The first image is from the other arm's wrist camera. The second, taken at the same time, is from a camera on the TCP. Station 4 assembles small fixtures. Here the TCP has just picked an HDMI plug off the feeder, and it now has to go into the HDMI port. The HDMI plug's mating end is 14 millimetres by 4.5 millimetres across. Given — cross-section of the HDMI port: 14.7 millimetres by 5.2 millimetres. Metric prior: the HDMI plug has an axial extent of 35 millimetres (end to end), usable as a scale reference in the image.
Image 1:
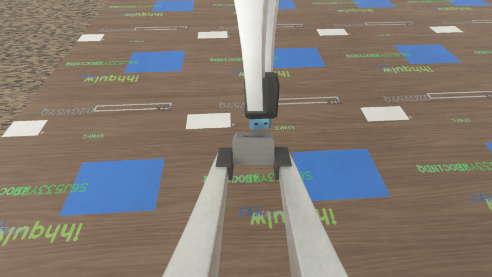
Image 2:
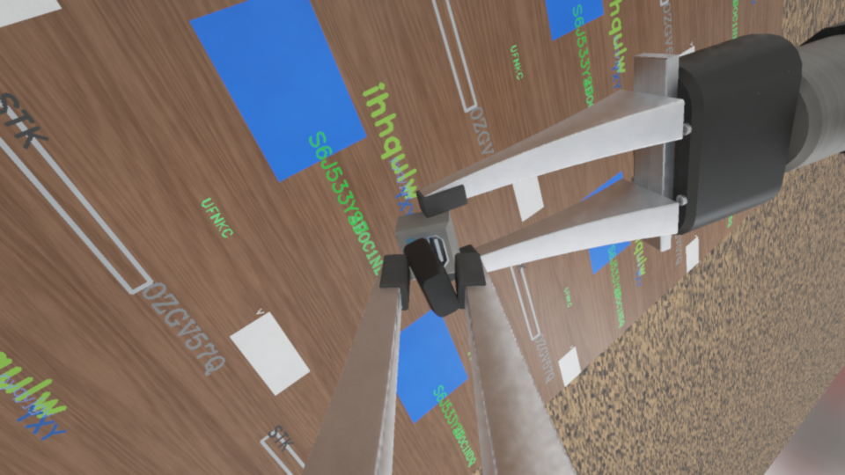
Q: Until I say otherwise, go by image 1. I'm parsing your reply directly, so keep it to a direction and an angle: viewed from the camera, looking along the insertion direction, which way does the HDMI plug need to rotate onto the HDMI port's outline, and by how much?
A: clockwise 7°

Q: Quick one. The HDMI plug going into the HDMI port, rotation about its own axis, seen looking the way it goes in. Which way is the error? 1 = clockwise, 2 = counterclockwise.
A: 2

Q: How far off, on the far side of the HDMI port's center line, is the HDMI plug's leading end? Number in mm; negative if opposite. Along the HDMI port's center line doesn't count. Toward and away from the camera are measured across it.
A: +8.2

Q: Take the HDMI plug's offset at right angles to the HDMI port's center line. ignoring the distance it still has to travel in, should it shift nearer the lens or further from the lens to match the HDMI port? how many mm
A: nearer the lens, 8.2 mm

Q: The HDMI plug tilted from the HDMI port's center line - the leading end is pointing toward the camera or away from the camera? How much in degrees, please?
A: Away, 18°

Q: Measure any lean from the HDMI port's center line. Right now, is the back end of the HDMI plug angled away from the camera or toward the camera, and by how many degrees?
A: Toward the camera, 18 degrees

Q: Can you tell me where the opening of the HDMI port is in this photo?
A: (254, 136)

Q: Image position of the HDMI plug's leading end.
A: (260, 127)

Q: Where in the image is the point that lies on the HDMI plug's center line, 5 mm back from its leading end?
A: (260, 121)

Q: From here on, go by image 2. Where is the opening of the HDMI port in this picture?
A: (438, 251)

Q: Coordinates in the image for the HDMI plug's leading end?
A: (416, 251)

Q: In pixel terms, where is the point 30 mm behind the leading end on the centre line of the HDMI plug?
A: (437, 288)

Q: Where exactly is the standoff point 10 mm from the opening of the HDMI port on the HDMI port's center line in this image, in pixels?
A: (438, 265)

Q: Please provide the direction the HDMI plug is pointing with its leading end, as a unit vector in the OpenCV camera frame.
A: [-0.25, -0.39, 0.89]

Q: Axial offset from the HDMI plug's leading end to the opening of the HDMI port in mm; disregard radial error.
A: 3.6 mm

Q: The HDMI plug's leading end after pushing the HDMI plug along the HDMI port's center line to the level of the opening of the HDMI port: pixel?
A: (417, 247)

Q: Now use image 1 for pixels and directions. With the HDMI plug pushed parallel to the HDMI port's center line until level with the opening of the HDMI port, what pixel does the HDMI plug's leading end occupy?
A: (260, 133)

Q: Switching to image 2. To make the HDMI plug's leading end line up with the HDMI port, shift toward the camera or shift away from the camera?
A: Away

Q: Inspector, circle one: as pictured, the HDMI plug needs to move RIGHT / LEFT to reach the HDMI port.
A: Right

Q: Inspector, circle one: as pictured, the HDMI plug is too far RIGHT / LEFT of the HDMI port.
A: Left
